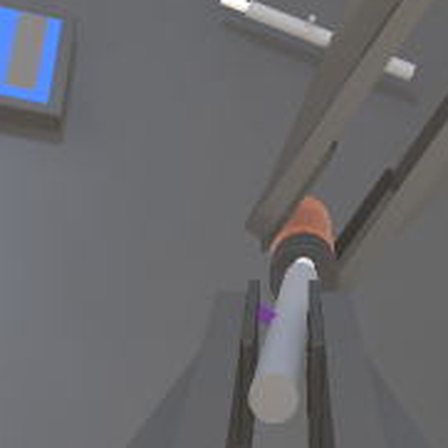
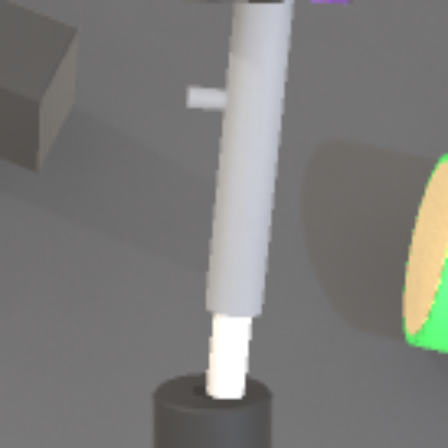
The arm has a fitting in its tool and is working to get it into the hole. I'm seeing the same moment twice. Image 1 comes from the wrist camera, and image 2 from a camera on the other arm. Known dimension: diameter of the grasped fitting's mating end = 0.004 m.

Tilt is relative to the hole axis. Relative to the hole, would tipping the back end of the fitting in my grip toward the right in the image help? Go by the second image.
No
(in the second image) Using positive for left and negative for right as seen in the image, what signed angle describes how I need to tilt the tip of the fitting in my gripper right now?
-5°
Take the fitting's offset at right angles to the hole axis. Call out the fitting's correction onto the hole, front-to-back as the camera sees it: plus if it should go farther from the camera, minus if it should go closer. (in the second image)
+1.9 mm
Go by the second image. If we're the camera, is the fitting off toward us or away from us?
toward us
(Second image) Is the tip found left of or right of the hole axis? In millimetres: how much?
right, 1.3 mm
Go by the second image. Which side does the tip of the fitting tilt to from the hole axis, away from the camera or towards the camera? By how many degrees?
away, 2°
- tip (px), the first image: [303, 268]
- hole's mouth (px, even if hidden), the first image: [303, 280]
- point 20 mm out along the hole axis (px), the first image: [305, 315]
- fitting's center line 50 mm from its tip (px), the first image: [285, 344]
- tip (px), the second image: [225, 393]
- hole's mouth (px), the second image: [212, 390]
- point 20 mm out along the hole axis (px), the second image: [212, 209]
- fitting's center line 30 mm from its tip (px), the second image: [252, 118]
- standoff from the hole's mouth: 0.3 mm
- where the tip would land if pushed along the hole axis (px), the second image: [225, 396]
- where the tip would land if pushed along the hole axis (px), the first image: [303, 267]
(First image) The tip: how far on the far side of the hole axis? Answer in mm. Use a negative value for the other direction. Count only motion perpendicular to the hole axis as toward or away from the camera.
-2.4
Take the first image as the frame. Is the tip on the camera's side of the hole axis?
yes
